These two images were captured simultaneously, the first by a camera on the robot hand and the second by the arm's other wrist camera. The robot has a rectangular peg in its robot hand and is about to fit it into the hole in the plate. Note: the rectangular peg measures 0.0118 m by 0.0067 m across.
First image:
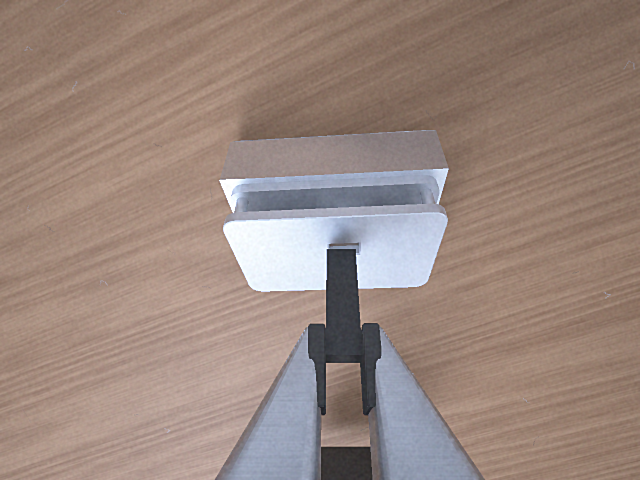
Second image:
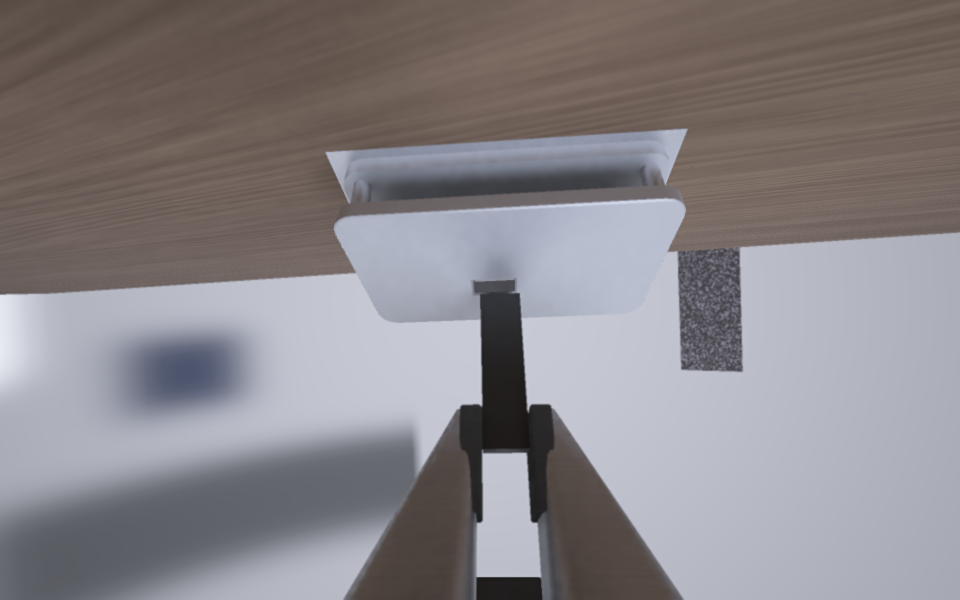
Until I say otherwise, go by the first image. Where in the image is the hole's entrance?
(344, 249)
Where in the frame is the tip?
(340, 254)
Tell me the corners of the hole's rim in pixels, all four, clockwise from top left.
(328, 244), (359, 243), (359, 254), (329, 255)
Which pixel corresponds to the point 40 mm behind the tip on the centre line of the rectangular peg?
(343, 346)
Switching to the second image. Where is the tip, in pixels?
(499, 298)
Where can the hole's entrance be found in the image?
(494, 286)
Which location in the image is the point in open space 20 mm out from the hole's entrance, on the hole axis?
(496, 346)
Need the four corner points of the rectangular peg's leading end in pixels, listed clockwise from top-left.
(479, 293), (519, 293), (518, 303), (480, 304)
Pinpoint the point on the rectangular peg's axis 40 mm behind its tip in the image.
(505, 434)
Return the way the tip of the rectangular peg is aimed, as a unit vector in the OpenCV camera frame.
[-0.01, -0.88, 0.47]
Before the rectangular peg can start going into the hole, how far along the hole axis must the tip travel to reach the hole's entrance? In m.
0.0034 m
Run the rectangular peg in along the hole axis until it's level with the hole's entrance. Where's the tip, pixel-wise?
(499, 289)
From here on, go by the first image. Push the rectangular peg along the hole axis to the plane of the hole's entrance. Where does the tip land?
(340, 247)
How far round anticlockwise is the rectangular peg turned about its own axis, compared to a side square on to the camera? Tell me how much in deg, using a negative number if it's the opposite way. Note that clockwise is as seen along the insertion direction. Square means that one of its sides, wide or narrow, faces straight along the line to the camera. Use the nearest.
-2.3
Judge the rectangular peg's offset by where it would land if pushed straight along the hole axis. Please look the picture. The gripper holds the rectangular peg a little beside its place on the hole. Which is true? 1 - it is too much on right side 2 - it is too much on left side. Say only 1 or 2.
2
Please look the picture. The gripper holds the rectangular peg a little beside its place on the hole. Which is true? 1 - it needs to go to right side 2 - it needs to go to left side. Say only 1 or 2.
1
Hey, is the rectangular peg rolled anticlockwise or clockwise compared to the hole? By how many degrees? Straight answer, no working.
clockwise, 3.2°
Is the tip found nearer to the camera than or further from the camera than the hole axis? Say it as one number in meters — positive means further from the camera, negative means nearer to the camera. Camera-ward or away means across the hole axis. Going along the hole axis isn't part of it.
-0.0015
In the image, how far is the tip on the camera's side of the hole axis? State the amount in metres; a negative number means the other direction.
+0.0015
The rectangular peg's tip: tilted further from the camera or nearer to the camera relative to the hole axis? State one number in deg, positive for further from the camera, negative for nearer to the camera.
+3.5
